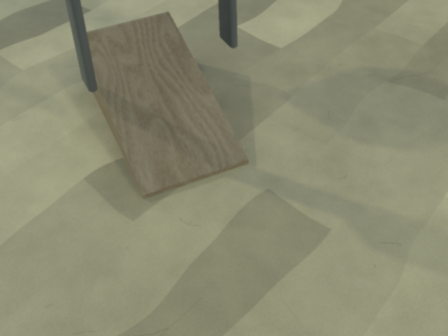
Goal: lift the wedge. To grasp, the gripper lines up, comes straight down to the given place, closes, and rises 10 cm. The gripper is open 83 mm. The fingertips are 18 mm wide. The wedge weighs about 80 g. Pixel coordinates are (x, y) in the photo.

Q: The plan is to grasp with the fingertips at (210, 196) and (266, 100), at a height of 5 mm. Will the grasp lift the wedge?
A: No.
